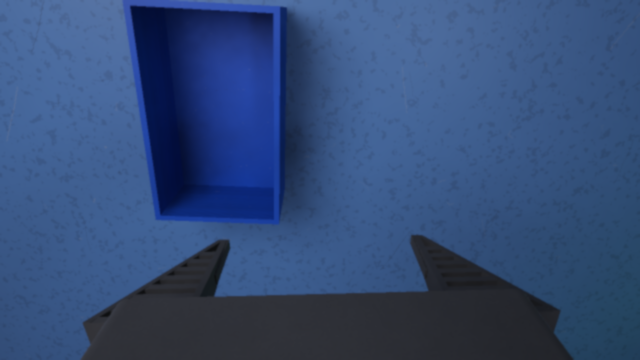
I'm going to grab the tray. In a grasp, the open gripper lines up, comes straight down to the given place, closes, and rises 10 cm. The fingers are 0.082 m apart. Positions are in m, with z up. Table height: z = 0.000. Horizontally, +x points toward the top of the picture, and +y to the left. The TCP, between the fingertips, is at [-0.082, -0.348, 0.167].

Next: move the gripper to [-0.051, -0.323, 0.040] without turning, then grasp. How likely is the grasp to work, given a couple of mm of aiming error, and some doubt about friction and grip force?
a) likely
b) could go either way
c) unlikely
a

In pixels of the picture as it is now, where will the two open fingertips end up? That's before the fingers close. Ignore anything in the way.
[227, 110] and [339, 107]

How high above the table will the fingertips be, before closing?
0.040 m
